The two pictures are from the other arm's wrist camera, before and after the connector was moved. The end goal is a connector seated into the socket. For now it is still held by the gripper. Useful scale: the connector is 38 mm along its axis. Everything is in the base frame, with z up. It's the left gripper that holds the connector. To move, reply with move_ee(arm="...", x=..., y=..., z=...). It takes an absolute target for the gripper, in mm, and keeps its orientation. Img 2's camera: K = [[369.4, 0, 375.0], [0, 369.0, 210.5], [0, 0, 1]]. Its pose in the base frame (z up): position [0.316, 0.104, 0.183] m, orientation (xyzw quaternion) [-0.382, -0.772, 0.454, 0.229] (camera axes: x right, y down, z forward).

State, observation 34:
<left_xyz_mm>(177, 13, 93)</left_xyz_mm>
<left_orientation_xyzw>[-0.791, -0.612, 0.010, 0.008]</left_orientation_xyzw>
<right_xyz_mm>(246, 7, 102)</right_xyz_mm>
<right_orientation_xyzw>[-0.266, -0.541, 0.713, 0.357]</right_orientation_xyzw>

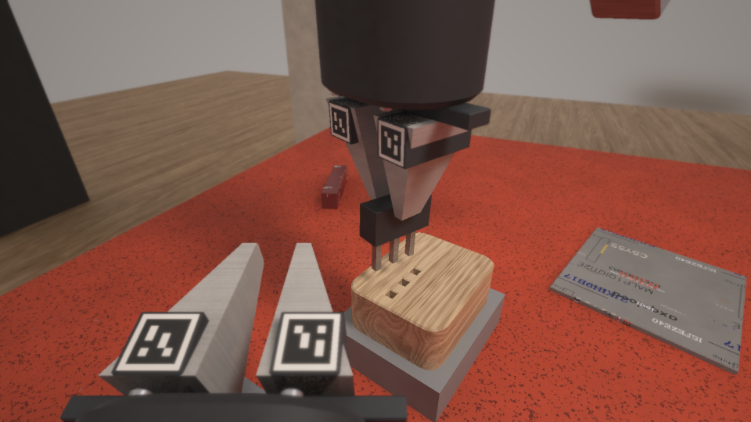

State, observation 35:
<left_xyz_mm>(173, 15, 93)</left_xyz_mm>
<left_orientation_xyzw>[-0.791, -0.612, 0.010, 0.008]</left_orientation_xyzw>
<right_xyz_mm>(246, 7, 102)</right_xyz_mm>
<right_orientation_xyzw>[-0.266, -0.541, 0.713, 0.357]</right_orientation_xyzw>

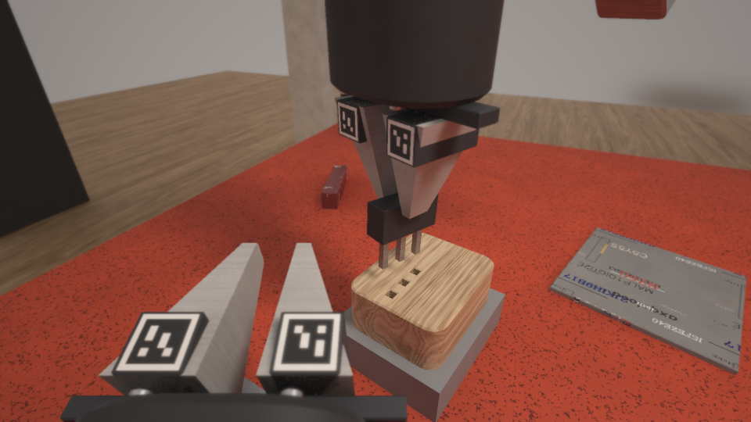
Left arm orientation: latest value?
[-0.791, -0.612, 0.010, 0.008]

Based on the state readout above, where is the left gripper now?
(173, 15, 93)

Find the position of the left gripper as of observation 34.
(177, 13, 93)
